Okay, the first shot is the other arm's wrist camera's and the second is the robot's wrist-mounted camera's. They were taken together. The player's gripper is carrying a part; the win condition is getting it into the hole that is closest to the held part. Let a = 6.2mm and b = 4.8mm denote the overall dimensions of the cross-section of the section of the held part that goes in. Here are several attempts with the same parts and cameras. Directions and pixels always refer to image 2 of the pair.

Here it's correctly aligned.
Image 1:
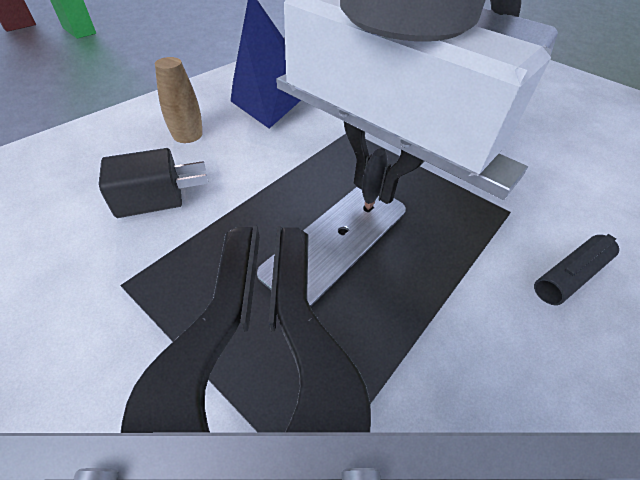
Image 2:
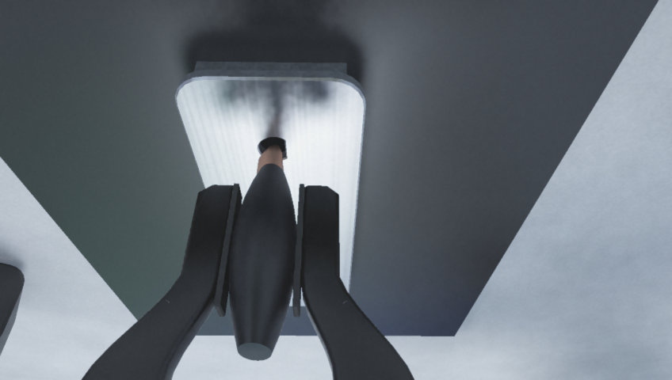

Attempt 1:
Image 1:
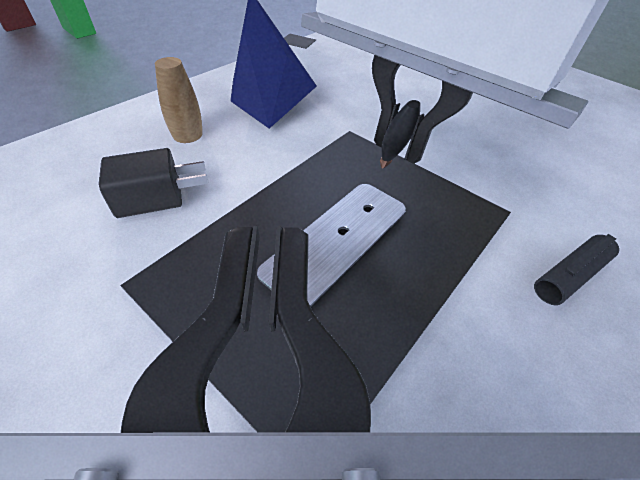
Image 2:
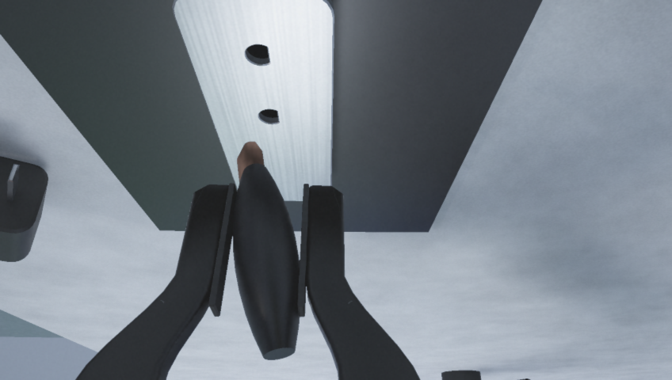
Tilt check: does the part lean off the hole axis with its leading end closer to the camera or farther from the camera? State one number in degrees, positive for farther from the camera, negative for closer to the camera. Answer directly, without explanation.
4

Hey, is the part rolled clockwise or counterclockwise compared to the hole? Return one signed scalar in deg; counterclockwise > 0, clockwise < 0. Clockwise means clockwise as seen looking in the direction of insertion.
-8

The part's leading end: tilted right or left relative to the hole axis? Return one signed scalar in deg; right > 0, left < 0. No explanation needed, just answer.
-11

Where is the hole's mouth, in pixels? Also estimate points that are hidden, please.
(259, 55)

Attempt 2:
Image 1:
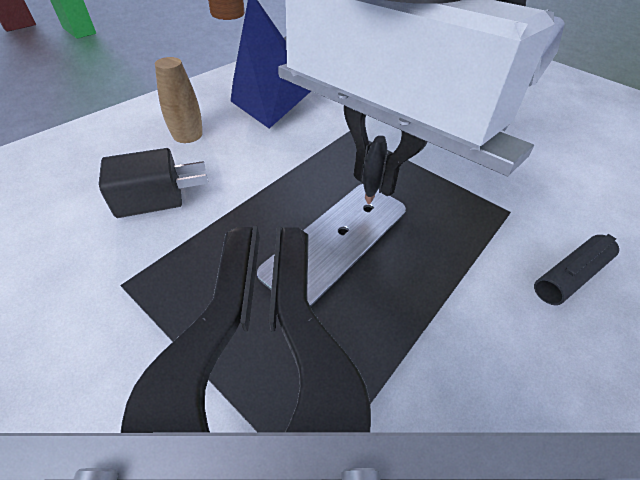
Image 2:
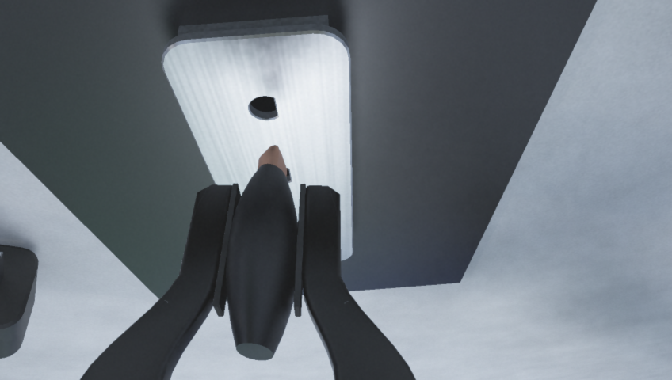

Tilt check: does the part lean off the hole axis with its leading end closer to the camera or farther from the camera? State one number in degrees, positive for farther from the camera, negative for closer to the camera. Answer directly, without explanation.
4

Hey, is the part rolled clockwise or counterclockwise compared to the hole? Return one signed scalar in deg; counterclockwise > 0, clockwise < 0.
11

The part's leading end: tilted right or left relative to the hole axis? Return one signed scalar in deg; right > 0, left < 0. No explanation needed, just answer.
4

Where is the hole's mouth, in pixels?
(265, 108)

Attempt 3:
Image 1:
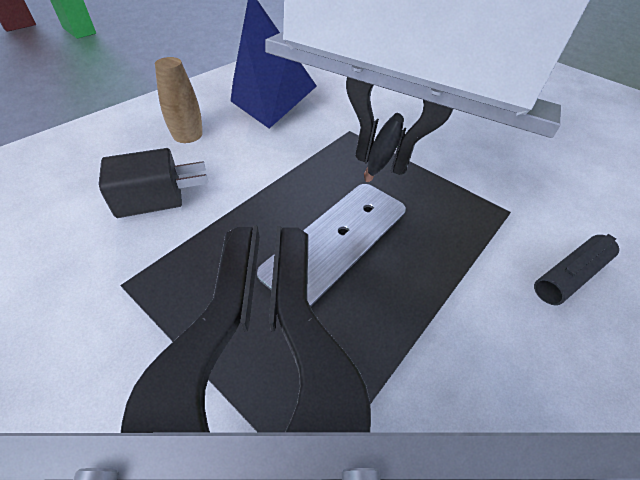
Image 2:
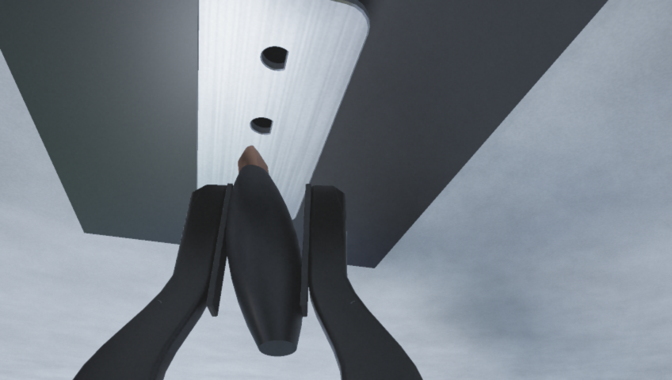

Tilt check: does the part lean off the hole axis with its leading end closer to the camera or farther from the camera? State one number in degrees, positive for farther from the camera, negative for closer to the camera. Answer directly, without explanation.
8

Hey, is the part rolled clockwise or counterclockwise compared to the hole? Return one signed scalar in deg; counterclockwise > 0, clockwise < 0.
34

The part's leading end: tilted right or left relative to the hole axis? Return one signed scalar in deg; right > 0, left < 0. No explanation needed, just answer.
-11

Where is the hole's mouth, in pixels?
(276, 58)

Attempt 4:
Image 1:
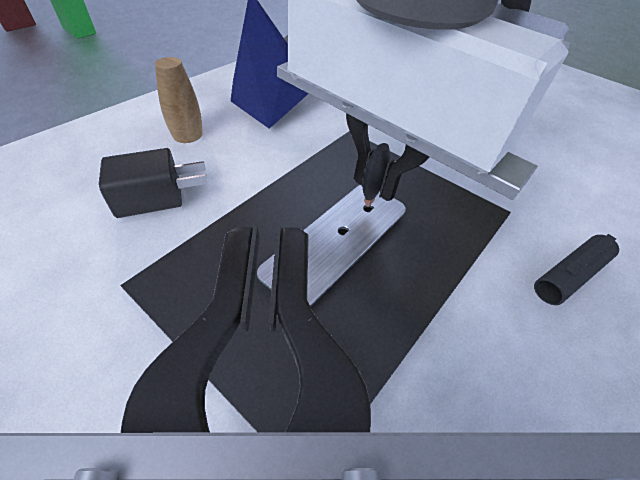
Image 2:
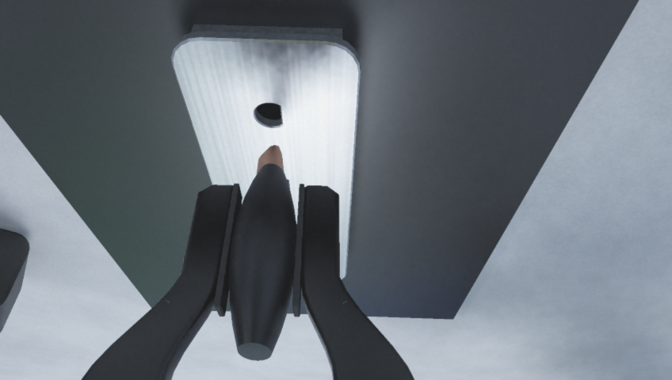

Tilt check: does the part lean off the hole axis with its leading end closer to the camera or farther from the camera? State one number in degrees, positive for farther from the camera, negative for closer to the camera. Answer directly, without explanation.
1

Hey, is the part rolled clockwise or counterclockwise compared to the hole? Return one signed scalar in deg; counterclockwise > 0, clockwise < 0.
0

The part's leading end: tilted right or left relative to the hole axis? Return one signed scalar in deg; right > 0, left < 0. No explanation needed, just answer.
-2

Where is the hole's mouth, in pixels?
(271, 115)

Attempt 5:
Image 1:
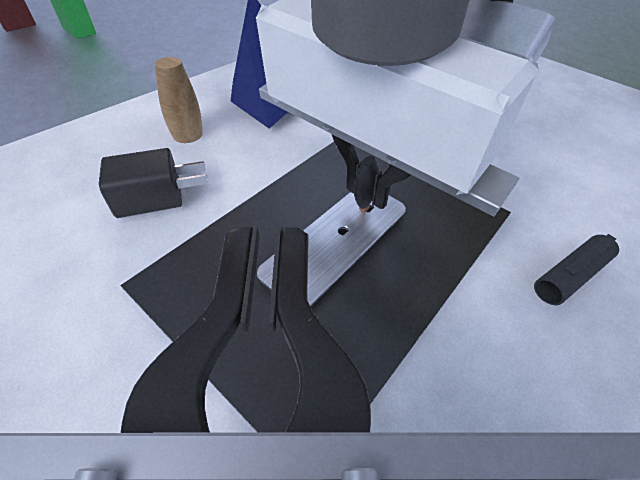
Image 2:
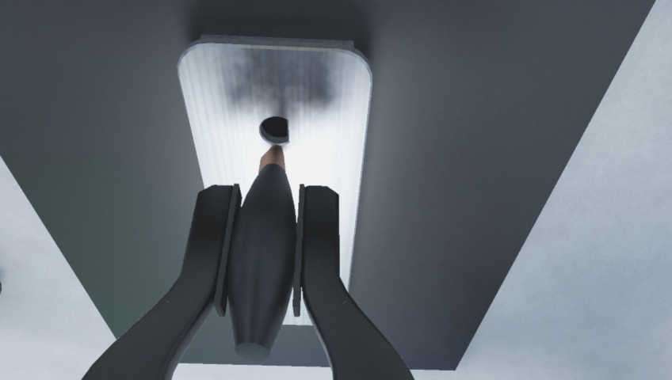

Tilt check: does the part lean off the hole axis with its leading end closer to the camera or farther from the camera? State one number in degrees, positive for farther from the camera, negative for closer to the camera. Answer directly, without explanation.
-7

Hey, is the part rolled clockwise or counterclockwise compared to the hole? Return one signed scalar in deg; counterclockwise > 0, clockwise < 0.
2

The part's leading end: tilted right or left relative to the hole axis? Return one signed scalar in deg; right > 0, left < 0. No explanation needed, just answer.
-1

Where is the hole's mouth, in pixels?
(277, 131)
